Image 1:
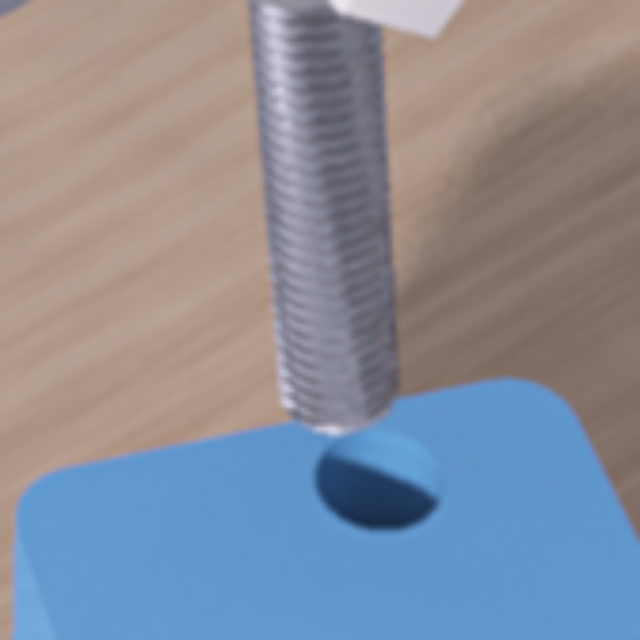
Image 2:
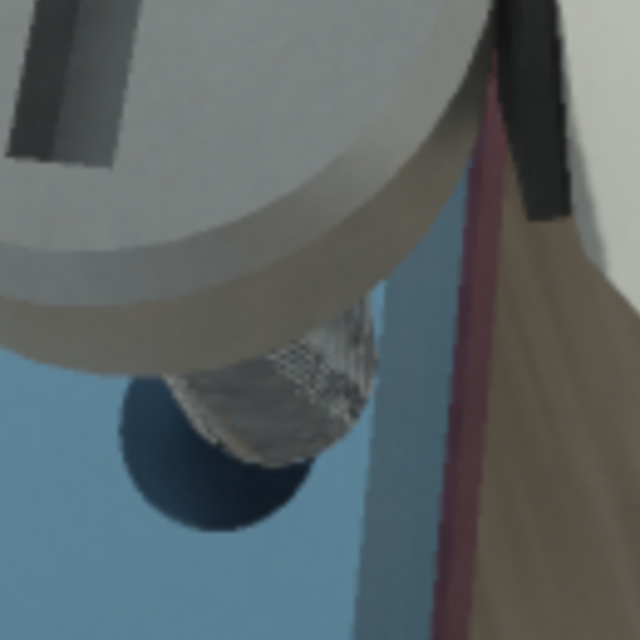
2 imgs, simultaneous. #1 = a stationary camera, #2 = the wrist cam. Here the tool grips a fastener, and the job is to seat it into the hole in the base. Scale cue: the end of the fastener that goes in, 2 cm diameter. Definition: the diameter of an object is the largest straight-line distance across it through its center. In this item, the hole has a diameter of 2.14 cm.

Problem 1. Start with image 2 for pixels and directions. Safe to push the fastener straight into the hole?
No. Swing the fastener's back end 6 deg left and 5 deg down in the image, pivoting on its tip. Shift the fastener 8.5 mm left and 4.5 mm down in the image. Then push it straight in.
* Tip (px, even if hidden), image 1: (339, 393)
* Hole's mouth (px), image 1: (379, 480)
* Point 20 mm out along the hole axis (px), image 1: (389, 402)
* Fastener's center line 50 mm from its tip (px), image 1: (325, 171)
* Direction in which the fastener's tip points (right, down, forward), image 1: [0.13, 0.74, 0.66]
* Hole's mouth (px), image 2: (220, 423)
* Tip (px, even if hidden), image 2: (277, 364)
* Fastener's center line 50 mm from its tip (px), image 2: (233, 243)
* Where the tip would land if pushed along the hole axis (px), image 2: (301, 378)
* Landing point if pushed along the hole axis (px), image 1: (332, 450)
